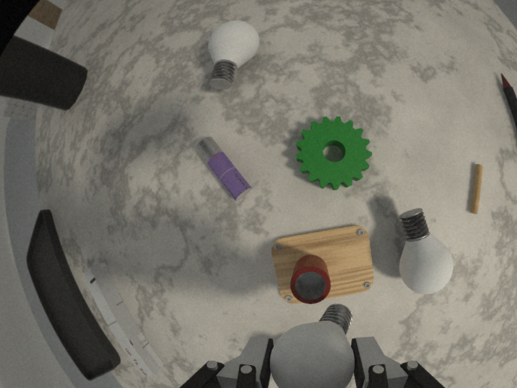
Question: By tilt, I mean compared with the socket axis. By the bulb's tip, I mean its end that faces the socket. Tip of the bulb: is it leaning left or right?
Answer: Right.
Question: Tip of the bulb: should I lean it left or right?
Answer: Left.
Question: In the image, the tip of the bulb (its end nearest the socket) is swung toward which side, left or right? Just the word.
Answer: right
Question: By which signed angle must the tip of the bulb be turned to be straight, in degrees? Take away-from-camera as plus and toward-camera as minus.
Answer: +8°
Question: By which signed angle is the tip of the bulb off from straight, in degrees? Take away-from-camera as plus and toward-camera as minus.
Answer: -8°
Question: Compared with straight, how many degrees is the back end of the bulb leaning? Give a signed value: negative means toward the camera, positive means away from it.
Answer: +8°
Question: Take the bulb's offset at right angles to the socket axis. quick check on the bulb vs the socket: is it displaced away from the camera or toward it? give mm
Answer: away from the camera, 18.7 mm
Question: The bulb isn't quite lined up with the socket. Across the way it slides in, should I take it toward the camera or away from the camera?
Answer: toward
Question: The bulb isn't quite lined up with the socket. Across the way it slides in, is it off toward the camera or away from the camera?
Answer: away
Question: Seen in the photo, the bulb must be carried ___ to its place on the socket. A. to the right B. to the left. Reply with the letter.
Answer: B
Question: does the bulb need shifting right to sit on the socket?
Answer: no
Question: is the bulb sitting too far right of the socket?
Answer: yes
